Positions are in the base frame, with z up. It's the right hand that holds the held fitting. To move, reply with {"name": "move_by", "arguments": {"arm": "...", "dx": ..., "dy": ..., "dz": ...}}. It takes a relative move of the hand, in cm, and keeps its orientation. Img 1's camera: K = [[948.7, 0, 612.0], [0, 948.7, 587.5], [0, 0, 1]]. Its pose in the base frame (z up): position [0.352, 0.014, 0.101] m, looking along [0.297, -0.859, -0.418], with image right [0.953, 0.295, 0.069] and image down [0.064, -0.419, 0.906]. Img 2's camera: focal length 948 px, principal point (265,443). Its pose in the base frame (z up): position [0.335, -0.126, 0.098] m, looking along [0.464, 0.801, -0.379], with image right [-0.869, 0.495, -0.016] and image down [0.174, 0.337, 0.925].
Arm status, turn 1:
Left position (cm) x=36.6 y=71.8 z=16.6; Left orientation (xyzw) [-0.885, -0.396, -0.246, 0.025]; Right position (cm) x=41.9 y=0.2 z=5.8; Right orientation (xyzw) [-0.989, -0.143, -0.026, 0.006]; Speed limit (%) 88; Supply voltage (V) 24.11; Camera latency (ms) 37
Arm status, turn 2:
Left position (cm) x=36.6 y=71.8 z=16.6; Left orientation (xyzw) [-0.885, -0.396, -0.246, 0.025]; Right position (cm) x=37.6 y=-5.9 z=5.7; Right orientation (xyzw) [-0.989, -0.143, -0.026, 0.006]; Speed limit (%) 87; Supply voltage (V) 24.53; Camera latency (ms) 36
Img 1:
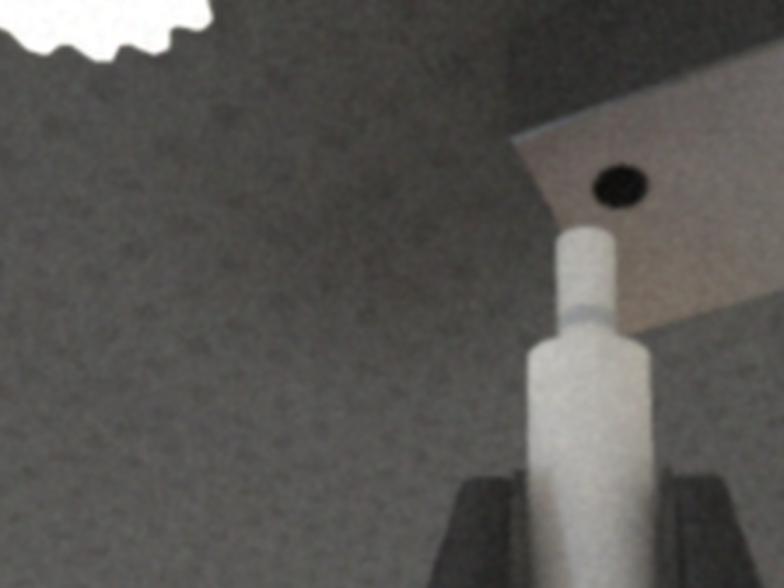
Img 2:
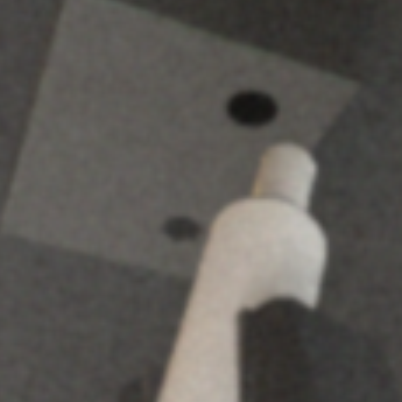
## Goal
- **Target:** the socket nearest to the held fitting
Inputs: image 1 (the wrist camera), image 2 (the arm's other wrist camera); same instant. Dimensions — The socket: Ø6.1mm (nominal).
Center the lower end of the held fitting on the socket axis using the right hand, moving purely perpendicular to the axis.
{"name": "move_by", "arguments": {"arm": "right", "dx": 0.4, "dy": -0.1, "dz": 0.0}}
